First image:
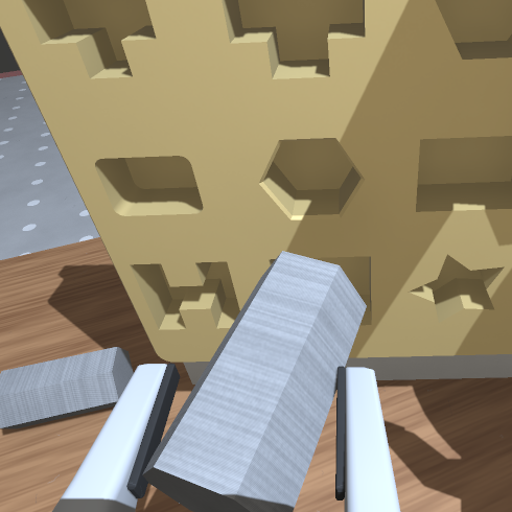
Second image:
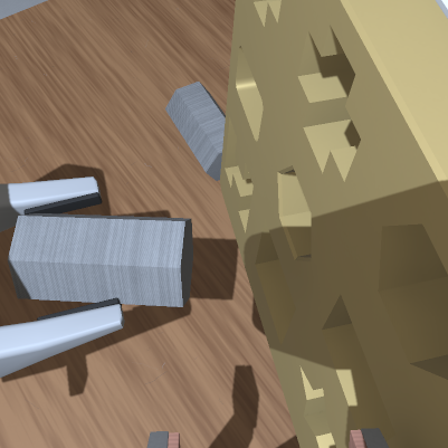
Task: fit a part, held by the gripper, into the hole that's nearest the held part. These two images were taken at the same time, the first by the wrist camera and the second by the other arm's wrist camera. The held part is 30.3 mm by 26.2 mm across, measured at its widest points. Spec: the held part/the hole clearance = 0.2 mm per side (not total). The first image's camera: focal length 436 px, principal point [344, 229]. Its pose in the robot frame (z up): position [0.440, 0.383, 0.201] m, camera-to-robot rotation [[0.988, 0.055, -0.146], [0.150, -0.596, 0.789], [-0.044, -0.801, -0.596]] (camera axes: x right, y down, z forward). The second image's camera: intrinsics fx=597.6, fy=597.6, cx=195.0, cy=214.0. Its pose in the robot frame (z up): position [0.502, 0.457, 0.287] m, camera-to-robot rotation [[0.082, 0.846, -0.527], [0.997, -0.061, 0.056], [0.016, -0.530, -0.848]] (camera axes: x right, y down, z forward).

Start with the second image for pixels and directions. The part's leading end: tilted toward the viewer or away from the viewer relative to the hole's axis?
Toward
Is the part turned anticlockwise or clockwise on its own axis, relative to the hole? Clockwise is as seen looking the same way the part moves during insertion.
Clockwise
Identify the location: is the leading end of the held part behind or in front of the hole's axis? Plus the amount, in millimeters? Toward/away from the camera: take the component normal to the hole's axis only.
12.3 mm behind
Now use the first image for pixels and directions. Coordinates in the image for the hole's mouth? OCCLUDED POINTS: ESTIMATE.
[311, 181]
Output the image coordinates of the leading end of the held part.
[312, 291]
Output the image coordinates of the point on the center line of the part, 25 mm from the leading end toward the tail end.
[272, 373]
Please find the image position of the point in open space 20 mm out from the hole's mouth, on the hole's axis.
[307, 218]
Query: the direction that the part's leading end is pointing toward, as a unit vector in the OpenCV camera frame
[0.31, -0.66, 0.69]
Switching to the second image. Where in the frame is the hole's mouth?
[293, 214]
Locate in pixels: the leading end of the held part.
[187, 261]
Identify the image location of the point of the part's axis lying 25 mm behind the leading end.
[110, 257]
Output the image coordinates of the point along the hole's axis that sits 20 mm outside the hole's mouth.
[230, 227]
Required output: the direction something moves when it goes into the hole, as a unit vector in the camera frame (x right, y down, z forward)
[0.97, -0.18, 0.13]
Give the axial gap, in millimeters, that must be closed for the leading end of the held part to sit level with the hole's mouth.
33.2 mm
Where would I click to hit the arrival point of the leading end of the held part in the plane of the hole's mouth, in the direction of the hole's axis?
[287, 241]
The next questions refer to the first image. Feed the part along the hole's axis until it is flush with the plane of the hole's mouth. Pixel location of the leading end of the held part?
[318, 219]
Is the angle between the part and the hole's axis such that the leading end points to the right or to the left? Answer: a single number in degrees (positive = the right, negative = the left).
17
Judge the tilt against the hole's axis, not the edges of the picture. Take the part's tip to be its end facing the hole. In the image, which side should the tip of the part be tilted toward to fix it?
Left
